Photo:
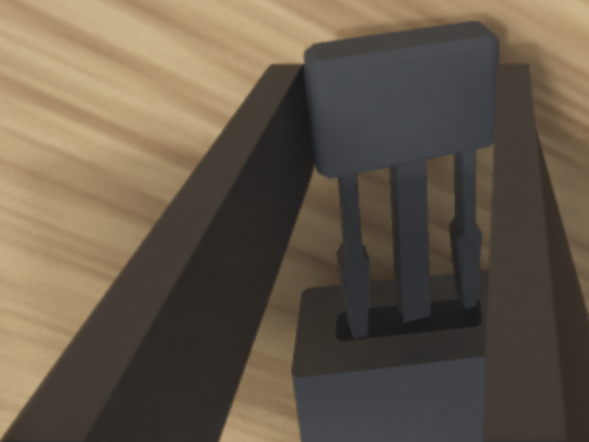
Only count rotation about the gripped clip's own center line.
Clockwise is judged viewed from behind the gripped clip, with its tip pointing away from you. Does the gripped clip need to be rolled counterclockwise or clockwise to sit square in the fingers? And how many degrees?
Clockwise, 22 degrees
